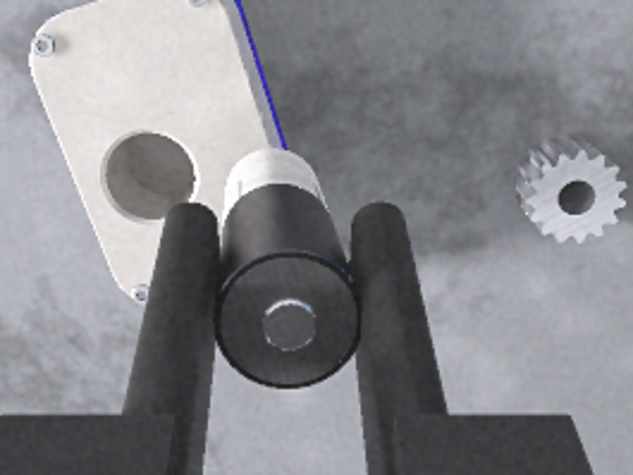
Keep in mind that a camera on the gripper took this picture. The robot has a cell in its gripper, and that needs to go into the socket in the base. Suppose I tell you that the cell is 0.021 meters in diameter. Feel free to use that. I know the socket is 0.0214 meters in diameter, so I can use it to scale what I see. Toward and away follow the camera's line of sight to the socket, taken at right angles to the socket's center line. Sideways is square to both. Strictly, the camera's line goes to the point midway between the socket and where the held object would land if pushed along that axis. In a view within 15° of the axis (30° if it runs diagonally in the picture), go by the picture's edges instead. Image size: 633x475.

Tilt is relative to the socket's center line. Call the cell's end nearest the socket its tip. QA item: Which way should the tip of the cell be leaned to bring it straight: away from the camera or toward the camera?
The tip should be leaned 2° toward the camera.

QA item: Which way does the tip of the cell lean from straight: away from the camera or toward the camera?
The tip leans 2° away from the camera.

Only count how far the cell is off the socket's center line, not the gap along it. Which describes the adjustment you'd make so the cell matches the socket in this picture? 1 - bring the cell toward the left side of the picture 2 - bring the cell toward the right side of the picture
1

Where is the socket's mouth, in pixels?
x=149, y=178

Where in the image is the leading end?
x=272, y=193

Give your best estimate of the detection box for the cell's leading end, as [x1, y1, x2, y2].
[225, 148, 318, 237]

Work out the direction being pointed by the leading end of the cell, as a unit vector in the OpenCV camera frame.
[-0.05, -0.28, 0.96]

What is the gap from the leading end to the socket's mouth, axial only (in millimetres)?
10.2 mm

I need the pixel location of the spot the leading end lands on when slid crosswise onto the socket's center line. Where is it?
x=142, y=189

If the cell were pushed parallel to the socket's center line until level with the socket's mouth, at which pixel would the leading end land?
x=273, y=182
